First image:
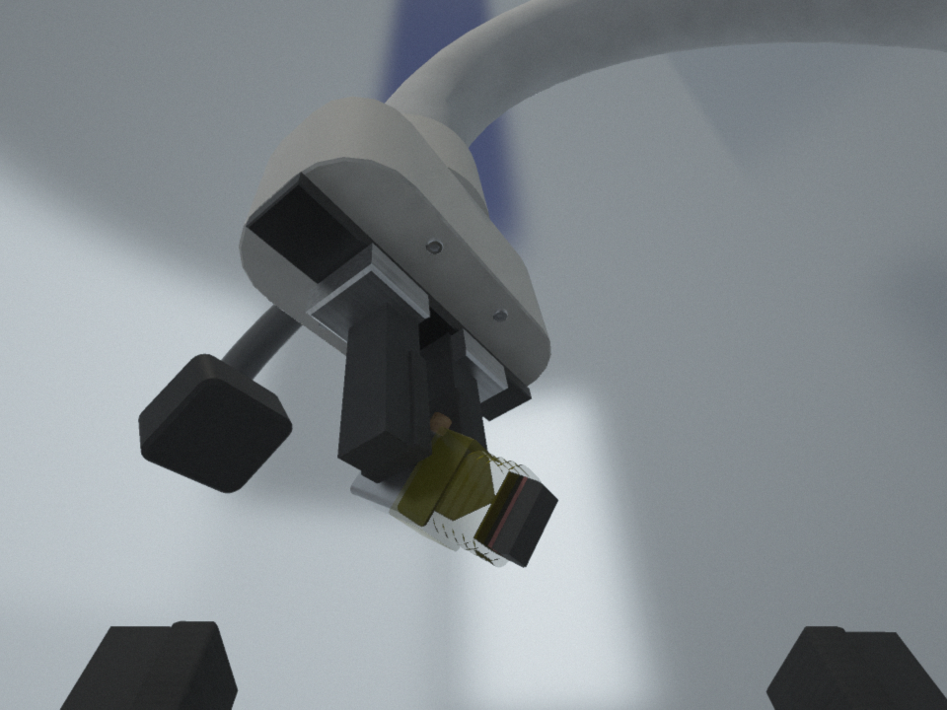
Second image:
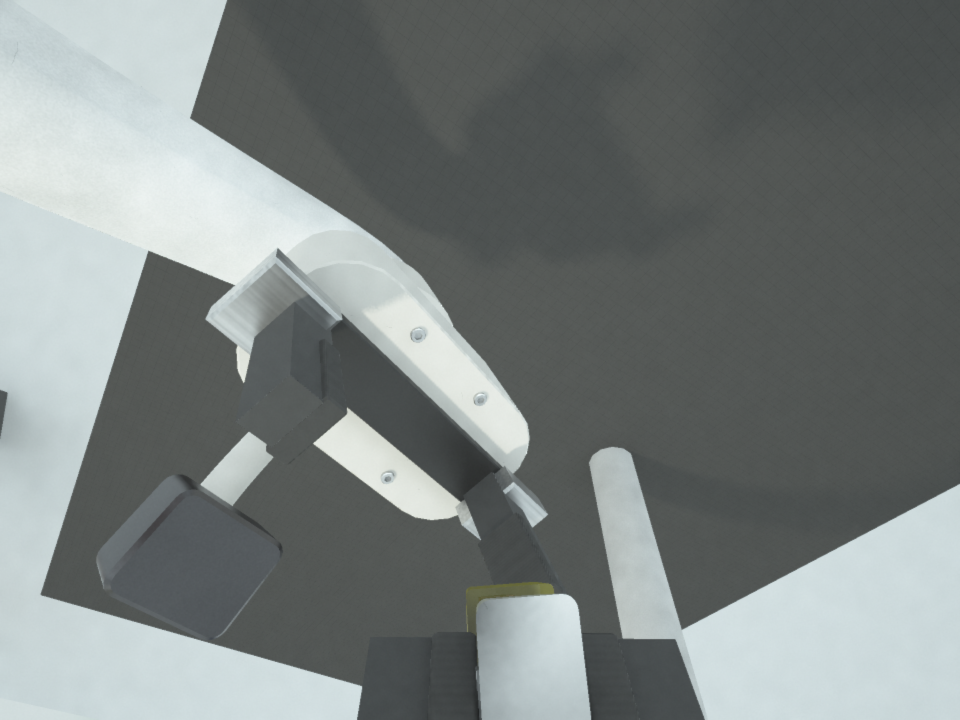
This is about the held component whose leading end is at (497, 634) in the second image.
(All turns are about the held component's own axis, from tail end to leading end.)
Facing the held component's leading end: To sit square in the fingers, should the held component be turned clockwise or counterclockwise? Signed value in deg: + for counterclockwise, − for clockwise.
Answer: 5
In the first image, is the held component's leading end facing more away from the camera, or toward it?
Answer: toward
